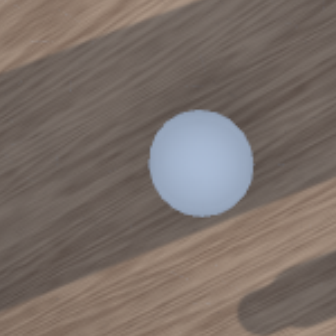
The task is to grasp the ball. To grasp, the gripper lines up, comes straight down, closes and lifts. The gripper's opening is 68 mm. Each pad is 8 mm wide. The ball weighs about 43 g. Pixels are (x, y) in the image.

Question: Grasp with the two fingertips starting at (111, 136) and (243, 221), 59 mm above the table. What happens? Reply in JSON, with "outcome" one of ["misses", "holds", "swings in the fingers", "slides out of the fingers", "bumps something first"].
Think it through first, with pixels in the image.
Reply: Way in: clear.
Between the pads: nothing. They close 7 mm short of it.
Answer: {"outcome": "misses"}
